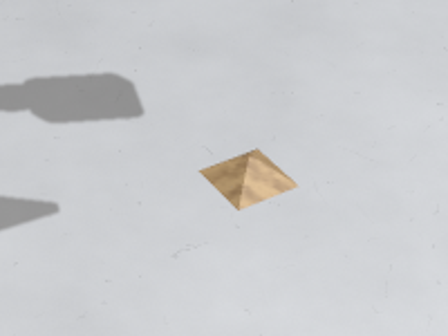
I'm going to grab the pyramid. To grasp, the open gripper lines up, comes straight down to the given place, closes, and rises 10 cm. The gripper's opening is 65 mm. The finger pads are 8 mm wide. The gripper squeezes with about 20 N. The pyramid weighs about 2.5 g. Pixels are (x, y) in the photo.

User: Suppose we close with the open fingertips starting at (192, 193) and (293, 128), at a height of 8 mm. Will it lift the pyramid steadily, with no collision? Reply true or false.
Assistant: false
